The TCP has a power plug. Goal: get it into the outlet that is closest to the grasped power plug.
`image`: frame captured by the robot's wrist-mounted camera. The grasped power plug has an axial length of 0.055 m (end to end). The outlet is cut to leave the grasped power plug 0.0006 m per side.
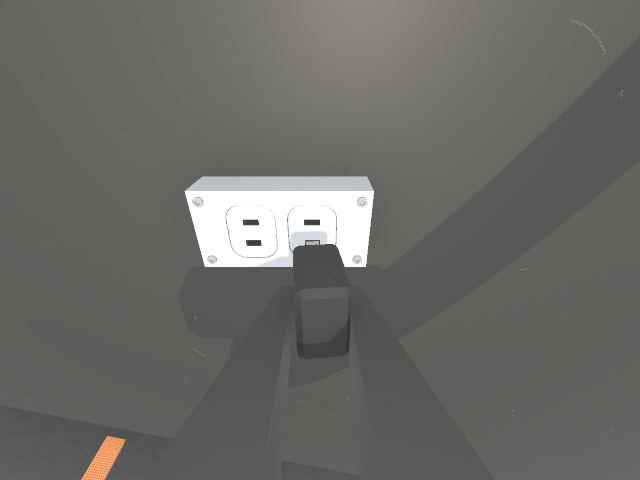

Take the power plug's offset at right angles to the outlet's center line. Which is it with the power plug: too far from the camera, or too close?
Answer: Too far from the camera, 6.6 mm.

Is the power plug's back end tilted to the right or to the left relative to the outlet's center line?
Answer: right

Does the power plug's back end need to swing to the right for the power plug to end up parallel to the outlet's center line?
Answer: no

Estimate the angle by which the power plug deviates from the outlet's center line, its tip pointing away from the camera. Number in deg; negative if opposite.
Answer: 6

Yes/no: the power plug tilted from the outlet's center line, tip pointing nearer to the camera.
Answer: no

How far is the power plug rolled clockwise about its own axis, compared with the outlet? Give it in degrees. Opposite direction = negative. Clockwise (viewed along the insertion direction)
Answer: 0
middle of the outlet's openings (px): (312, 232)
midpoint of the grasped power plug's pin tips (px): (312, 253)
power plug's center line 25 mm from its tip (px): (316, 280)
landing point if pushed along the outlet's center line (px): (313, 243)
